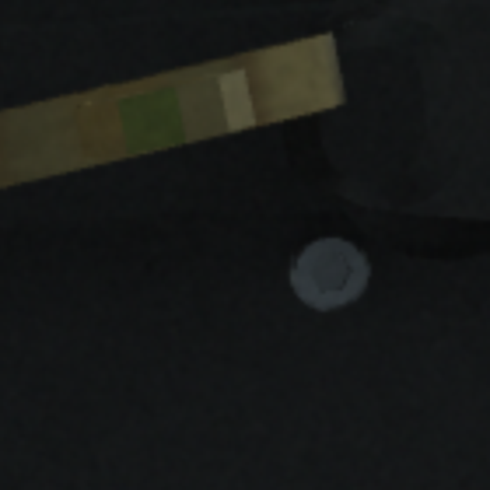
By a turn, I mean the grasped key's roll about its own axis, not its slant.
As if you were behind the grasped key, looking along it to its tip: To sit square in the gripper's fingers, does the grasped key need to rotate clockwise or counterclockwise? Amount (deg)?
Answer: 9 degrees counterclockwise

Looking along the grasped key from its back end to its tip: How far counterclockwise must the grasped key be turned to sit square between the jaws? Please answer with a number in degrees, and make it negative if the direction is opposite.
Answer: 9

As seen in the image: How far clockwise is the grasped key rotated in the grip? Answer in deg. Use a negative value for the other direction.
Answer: -9

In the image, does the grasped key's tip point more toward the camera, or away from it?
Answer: Toward
